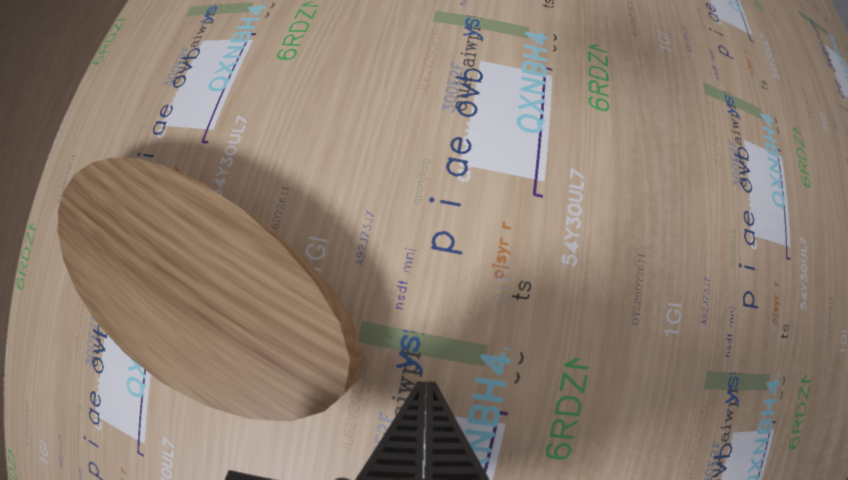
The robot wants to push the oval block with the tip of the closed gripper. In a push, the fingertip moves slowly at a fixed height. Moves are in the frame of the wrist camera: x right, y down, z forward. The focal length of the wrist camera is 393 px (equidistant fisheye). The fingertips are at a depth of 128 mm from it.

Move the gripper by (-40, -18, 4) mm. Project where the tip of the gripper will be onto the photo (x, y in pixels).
(312, 332)

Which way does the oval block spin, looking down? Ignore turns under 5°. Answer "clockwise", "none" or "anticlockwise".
none
